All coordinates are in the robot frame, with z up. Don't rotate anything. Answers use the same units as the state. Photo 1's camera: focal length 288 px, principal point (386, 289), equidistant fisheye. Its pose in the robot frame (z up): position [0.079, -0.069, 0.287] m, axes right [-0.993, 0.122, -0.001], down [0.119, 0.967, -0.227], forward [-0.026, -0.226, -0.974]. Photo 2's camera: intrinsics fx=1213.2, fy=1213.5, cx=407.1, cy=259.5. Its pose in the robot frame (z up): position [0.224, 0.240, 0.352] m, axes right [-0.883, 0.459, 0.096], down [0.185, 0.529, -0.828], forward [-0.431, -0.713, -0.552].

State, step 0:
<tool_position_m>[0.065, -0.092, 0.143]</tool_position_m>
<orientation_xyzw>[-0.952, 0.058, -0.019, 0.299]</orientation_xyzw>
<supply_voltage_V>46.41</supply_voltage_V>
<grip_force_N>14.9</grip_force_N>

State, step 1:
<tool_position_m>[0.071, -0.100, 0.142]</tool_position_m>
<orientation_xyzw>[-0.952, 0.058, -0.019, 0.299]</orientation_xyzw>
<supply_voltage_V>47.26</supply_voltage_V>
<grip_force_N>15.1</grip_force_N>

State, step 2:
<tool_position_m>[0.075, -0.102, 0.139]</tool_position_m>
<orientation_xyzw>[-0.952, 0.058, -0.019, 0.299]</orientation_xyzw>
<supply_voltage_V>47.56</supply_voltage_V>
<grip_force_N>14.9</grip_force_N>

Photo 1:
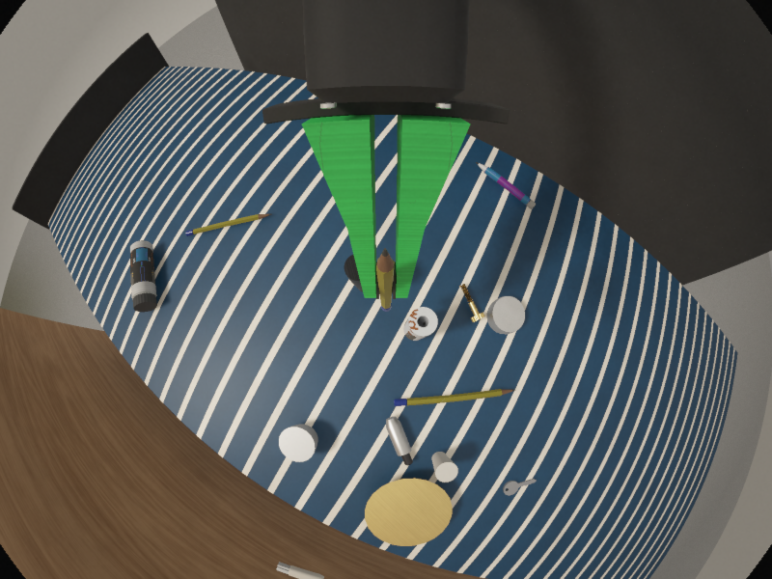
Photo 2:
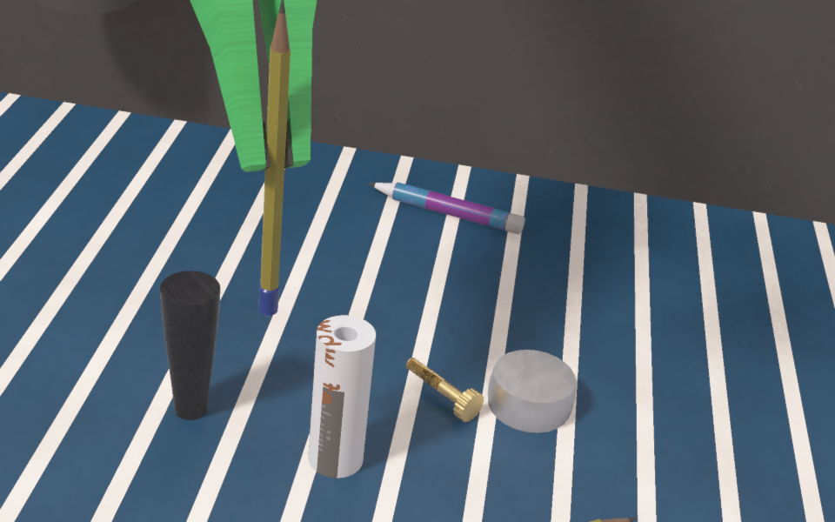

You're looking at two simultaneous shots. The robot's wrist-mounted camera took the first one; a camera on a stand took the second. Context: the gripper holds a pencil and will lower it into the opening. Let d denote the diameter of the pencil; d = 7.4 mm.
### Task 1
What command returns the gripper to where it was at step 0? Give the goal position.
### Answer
[0.065, -0.092, 0.143]
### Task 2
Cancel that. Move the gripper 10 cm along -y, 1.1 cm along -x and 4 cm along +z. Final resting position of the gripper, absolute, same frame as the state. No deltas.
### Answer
[0.064, -0.202, 0.179]
